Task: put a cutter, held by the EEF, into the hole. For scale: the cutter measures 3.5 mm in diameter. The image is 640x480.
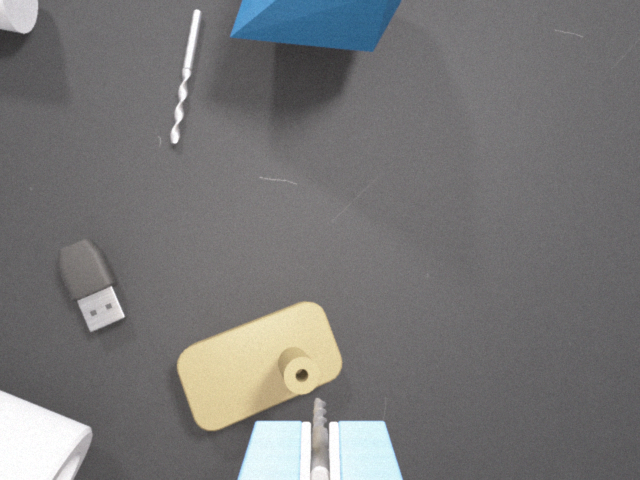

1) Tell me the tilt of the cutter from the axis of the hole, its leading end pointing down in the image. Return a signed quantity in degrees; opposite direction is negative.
1

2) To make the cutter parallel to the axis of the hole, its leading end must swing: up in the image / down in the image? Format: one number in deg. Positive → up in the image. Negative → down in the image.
1

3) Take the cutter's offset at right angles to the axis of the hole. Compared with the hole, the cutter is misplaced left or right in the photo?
Right

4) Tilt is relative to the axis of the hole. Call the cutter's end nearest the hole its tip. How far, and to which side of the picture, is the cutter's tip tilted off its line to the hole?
10° to the right

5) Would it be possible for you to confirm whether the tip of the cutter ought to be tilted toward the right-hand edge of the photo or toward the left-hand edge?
It ought to be tilted toward the left-hand edge.

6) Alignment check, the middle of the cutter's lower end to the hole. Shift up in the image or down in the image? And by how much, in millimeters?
8 mm up

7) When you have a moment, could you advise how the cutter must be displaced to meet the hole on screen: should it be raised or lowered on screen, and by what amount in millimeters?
Raised, 8 mm
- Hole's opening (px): [301, 375]
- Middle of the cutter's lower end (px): [320, 402]
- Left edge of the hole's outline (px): [295, 375]
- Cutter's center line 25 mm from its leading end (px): [320, 426]
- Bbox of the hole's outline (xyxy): [295, 368, 308, 382]
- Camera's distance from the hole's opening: 13.4 cm
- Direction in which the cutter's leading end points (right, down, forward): [0.00, 0.15, 0.99]

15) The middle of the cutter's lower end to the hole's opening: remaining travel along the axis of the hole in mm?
Hard to tell when looking along the axis: about 0 to 4 mm. A look from the side would settle it.
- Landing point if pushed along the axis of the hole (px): [319, 402]
